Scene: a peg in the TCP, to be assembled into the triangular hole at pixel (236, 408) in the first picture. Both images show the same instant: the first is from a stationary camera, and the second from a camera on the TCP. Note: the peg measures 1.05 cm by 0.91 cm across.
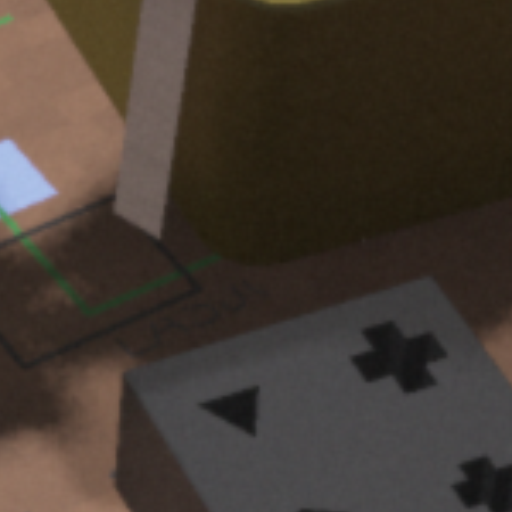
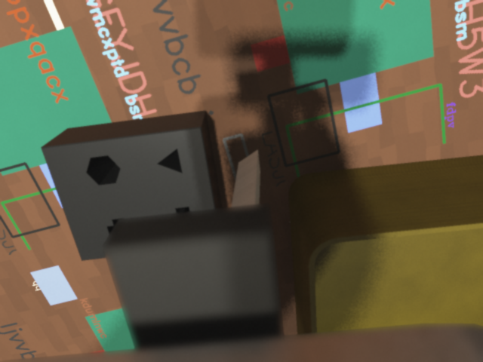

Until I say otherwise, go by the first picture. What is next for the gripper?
Tilt the peg's tail end 2.8° to the left and 3.4° away from the viewer, pivoting on its tip. Move the peg 20 mm to the right and 33 mm toward the viewer. Then guide it straight in.
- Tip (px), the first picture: (145, 217)
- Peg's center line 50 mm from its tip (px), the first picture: (173, 29)
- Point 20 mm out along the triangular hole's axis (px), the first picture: (244, 332)
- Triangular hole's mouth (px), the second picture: (172, 161)
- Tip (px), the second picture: (252, 161)
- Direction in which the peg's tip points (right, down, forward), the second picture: [0.05, -0.42, 0.90]
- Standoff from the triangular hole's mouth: 14 mm
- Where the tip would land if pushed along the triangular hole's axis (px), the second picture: (251, 150)
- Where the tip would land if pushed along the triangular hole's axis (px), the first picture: (141, 270)
